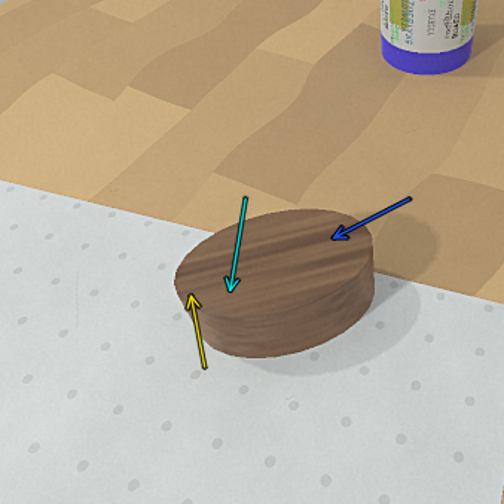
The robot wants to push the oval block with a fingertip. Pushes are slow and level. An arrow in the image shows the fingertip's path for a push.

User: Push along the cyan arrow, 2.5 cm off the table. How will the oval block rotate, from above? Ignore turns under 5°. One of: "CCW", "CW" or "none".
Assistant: CCW
